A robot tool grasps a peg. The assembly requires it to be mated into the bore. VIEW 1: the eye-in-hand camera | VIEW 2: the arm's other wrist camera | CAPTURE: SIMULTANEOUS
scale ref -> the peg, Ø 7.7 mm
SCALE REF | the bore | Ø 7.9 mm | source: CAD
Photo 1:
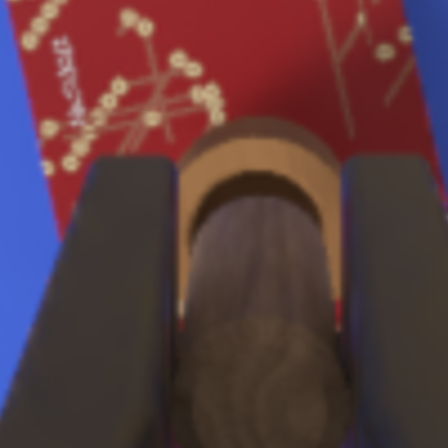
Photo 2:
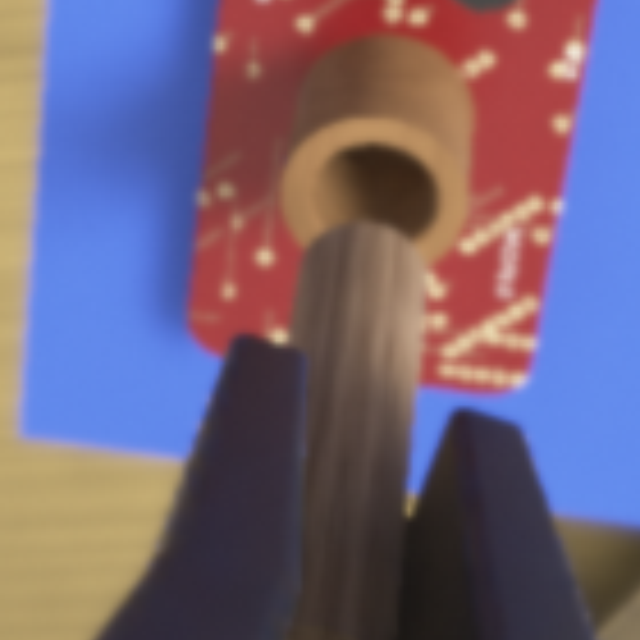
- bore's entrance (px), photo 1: [258, 237]
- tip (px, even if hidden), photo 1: [259, 262]
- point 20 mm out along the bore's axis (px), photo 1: [257, 300]
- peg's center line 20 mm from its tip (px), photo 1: [259, 332]
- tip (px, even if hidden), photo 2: [363, 267]
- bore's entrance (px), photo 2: [373, 199]
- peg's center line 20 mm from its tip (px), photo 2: [337, 477]
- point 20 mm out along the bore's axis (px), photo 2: [349, 389]
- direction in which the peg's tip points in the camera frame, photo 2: [0.08, -0.44, 0.89]
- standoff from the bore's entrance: 8 mm
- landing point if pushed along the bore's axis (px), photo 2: [372, 197]
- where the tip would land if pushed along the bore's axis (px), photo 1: [259, 239]

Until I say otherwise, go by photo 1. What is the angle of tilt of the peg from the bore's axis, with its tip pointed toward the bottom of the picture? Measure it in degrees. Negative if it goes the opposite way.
0

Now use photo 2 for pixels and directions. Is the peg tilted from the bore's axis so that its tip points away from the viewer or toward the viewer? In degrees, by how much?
0°
